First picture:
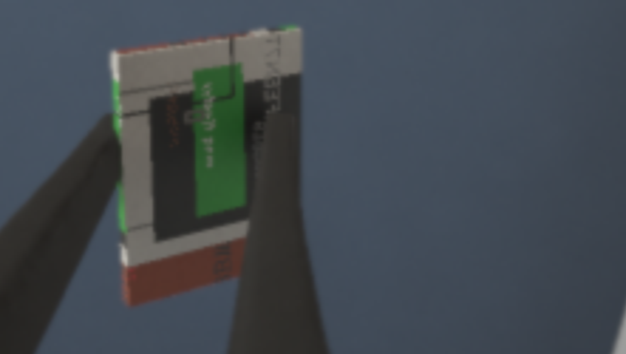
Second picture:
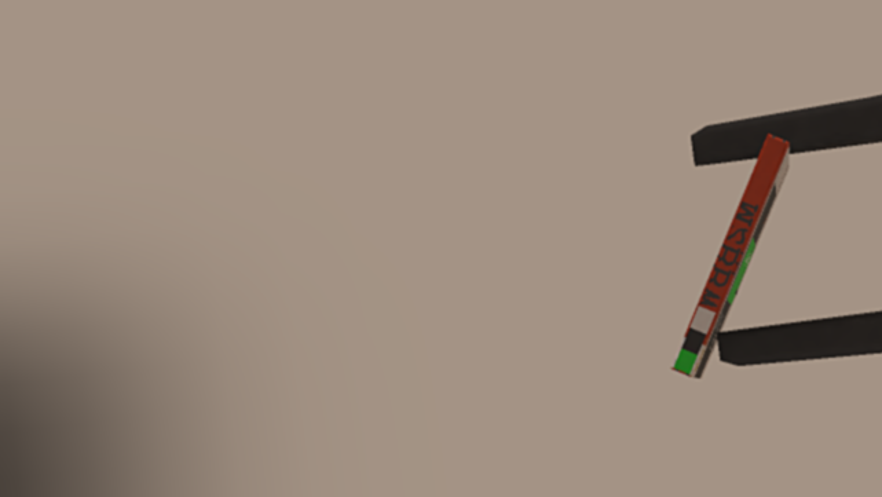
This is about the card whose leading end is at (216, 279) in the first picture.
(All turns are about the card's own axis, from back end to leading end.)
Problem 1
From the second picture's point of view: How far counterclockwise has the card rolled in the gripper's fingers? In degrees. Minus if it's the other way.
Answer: -30
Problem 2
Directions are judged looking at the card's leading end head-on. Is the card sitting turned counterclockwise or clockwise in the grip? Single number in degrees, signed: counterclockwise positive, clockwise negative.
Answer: -30
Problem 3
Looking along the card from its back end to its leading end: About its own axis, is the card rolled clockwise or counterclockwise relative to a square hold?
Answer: counterclockwise
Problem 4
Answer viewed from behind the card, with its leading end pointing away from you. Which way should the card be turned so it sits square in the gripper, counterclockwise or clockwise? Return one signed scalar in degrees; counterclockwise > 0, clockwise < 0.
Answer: -30
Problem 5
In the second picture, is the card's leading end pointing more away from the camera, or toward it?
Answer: toward
